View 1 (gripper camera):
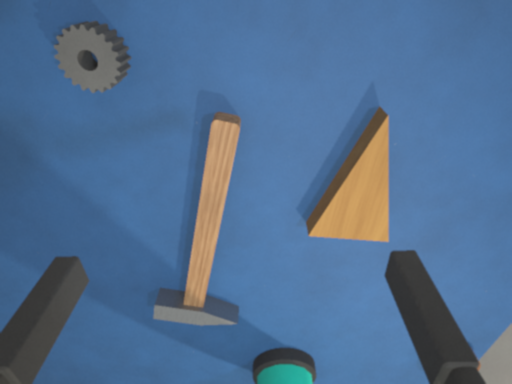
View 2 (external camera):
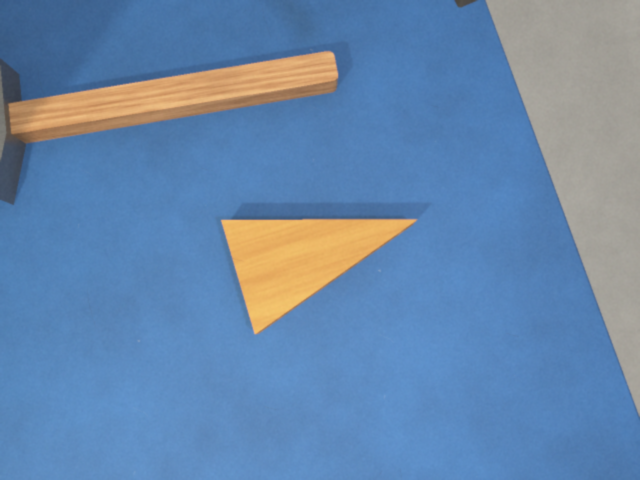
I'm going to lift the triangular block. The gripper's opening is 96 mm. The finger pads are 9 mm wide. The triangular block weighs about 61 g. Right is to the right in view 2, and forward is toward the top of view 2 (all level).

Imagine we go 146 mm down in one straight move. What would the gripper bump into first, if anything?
Nothing
